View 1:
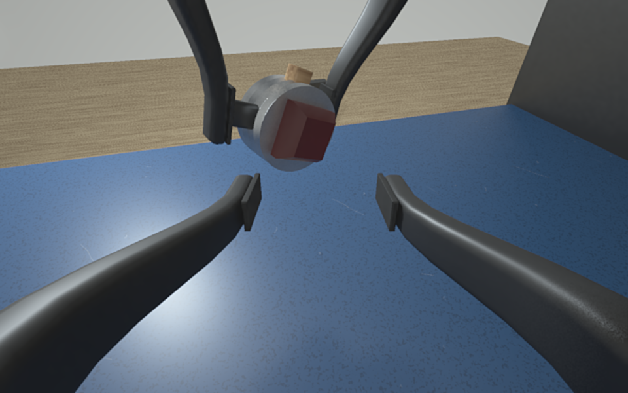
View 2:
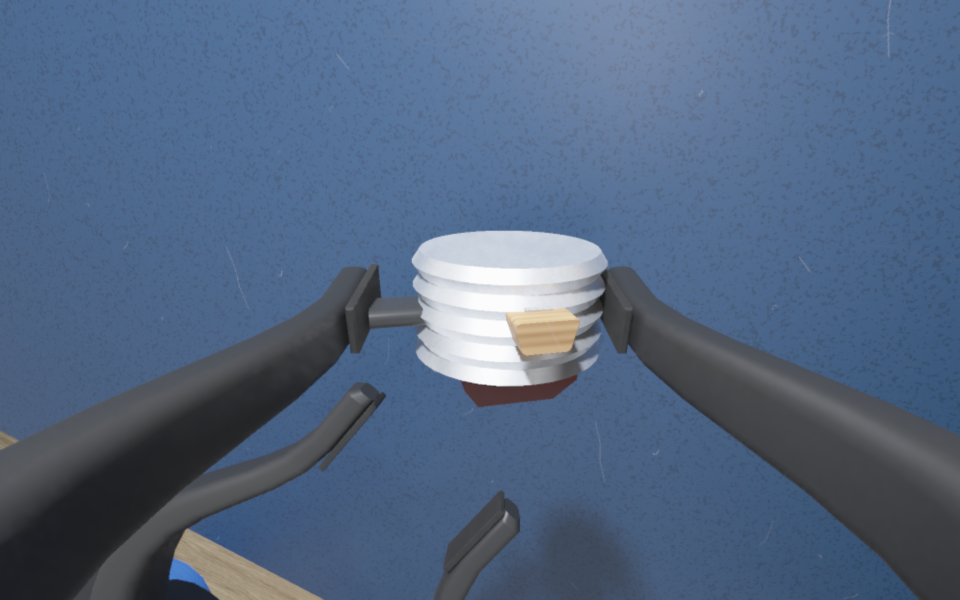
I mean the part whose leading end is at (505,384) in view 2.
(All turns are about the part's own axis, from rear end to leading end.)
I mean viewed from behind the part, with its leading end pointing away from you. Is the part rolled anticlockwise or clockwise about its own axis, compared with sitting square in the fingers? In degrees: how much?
13° anticlockwise

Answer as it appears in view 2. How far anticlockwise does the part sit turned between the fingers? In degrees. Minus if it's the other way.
13

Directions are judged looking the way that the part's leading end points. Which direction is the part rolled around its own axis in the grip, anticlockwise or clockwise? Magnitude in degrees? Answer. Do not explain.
13° anticlockwise

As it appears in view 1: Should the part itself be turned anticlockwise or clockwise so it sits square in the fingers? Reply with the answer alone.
Anticlockwise
